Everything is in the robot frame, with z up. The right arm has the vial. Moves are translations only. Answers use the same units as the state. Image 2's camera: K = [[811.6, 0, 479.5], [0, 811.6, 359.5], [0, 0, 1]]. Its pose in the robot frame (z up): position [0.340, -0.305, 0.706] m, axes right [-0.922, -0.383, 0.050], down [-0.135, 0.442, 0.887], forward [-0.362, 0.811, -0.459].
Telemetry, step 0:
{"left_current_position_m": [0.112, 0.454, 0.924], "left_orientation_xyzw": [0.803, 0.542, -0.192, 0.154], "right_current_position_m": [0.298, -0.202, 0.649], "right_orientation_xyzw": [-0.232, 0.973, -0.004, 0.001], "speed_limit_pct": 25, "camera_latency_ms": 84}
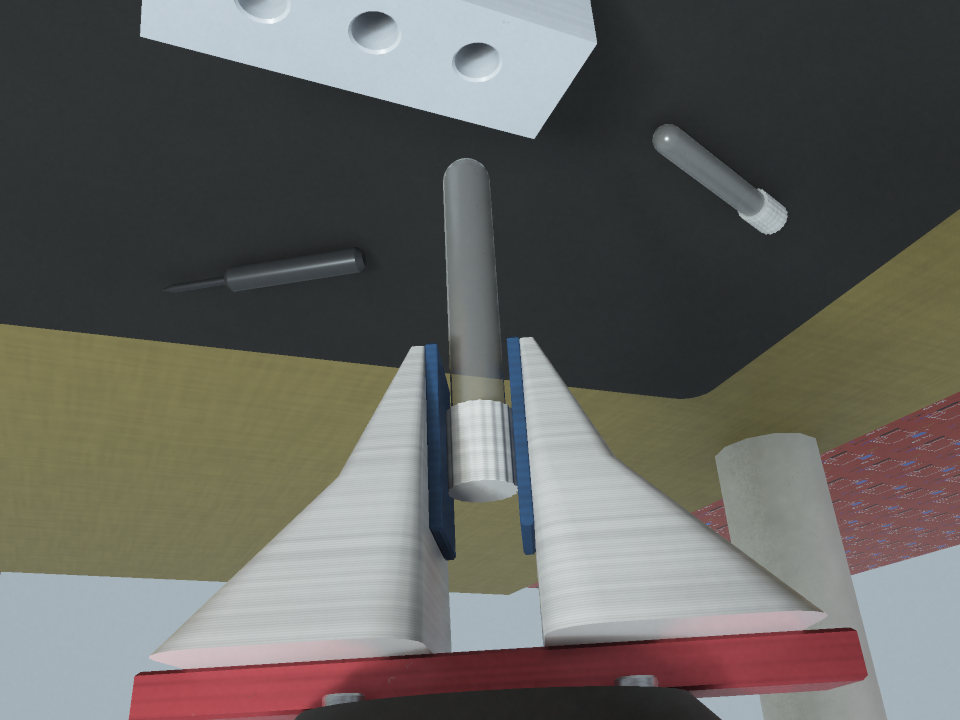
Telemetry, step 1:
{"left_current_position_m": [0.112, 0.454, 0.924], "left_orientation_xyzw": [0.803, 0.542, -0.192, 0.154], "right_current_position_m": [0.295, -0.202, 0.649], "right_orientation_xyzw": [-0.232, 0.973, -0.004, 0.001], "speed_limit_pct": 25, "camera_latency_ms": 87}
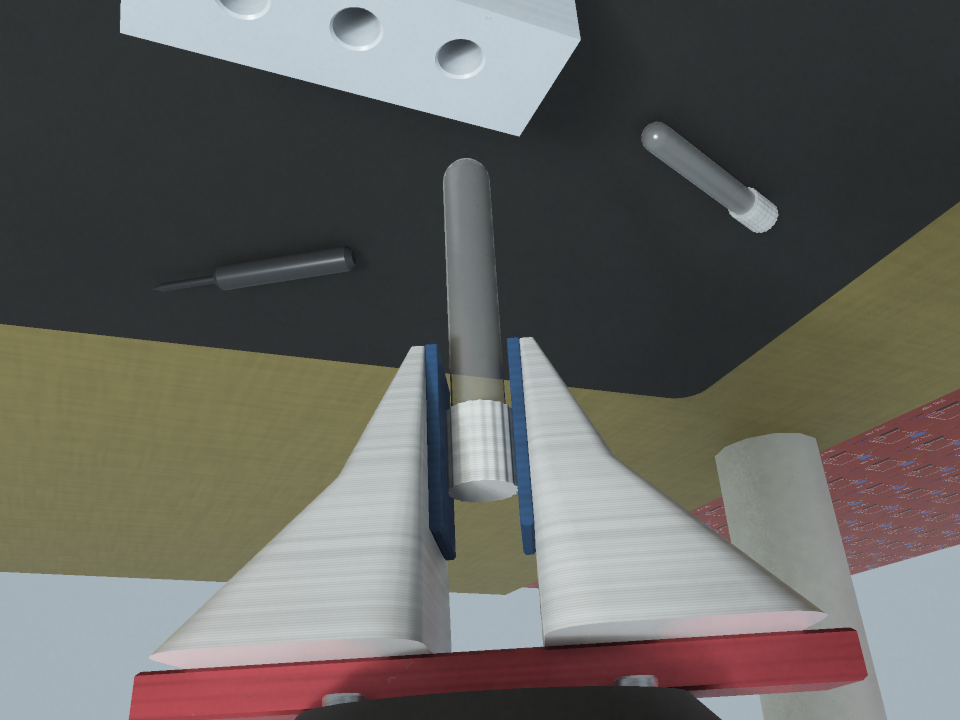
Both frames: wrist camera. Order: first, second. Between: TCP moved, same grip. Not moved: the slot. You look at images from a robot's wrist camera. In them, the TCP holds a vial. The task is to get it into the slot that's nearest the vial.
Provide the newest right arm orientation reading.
[-0.232, 0.973, -0.004, 0.001]
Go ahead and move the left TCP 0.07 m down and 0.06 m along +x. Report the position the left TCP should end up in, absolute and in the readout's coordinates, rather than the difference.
[0.172, 0.454, 0.854]
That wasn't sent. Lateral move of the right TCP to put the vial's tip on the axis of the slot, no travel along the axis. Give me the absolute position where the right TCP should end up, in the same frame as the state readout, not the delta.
[0.295, -0.202, 0.649]
